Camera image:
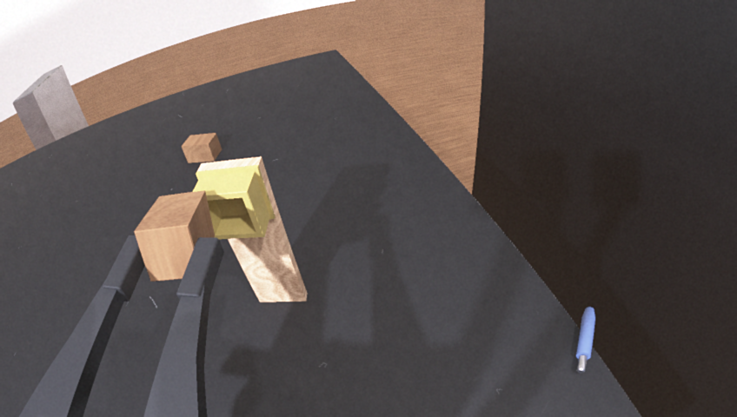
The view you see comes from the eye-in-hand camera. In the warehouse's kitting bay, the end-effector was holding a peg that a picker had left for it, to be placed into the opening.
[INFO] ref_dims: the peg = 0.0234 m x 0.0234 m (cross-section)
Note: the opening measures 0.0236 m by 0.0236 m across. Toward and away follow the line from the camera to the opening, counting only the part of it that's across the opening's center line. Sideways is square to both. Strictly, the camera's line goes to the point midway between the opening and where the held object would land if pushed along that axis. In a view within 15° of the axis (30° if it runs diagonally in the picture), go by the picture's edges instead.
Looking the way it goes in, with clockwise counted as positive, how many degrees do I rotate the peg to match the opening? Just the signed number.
-5
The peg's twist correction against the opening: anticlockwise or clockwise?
The twist correction is anticlockwise.
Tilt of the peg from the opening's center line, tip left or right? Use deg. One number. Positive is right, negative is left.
-1
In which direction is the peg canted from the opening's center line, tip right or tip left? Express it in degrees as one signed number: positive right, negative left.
-1
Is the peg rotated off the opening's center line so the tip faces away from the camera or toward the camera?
Away
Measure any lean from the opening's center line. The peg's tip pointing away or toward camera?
away
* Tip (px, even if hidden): (187, 215)
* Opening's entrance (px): (227, 217)
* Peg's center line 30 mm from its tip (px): (172, 246)
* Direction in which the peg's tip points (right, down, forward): [-0.21, -0.40, 0.89]
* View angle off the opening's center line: 47 degrees
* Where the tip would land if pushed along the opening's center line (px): (191, 206)
